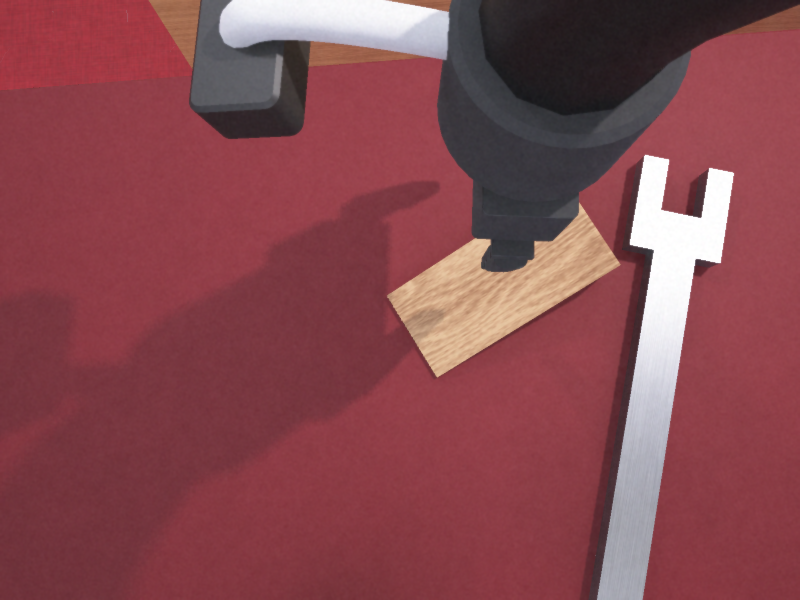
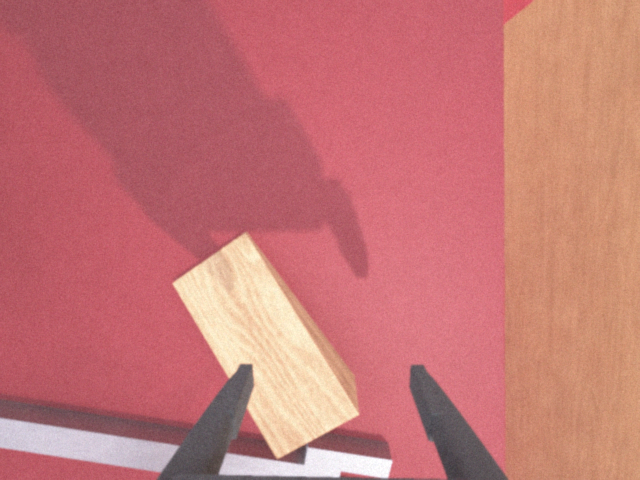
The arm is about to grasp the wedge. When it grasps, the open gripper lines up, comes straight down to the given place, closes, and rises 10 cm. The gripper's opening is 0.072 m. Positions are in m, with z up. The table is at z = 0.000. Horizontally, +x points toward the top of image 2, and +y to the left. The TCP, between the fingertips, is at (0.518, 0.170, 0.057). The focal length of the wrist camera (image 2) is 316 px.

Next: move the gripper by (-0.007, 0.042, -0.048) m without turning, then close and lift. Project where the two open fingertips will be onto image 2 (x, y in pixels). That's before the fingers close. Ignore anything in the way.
(206, 333) and (321, 334)

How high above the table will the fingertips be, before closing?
0.009 m

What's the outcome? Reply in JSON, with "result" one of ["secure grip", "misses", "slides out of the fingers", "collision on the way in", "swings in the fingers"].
{"result": "collision on the way in"}

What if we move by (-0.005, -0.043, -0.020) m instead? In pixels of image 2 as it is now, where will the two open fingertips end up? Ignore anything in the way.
(343, 361) and (482, 362)

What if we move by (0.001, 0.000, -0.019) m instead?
(262, 350) and (400, 351)
